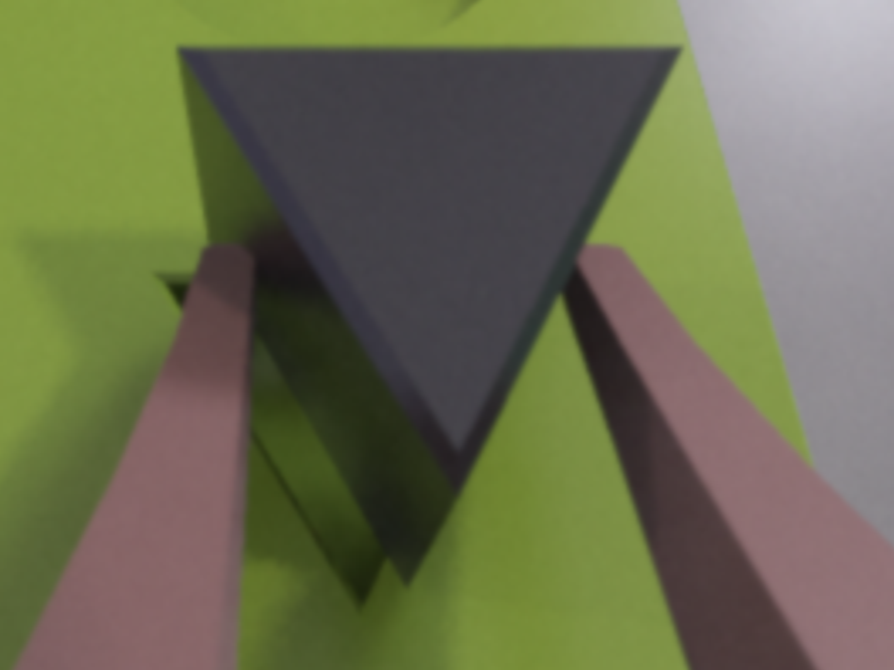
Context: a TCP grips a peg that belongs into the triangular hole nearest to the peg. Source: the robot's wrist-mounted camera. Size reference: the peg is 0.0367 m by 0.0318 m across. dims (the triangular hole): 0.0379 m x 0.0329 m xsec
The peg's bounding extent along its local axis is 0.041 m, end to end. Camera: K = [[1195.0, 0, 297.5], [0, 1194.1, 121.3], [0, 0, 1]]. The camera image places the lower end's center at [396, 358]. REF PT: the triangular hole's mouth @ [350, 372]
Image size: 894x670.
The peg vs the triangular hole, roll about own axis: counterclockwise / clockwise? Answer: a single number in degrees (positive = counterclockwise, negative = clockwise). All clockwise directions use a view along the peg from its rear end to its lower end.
-1
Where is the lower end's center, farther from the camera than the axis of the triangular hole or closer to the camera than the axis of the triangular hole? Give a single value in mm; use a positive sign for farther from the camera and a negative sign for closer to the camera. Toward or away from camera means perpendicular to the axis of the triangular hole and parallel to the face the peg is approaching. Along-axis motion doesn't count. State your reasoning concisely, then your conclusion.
Lower end at [396, 358], triangular hole at [350, 372]
Gap along the axis ≈ 2.7 mm
Pushed straight in, it lands at [394, 370]
Its miss has a component of 7.5 px farther from the camera
Scale that way ≈ 9.37 px/mm
Offset = 7.5 / 9.37 = 0.8 mm
=> 0.8
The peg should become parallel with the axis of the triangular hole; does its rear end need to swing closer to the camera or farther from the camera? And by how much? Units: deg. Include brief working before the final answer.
Lower end at [396, 358]
30 mm back along its center line: [425, 233]
If it were straight, that would be at [423, 185]
The difference has a component of 44.9 px closer to the camera
At about 11.09 px/mm, that's 44.9 / 11.09 = 4.0 mm
Its rear end leans asin(4.0 / 30) = 8° that way, so its lower end points farther from the camera
=> 8° farther
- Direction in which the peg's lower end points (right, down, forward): [0.00, 0.49, 0.87]
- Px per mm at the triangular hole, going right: 10.2
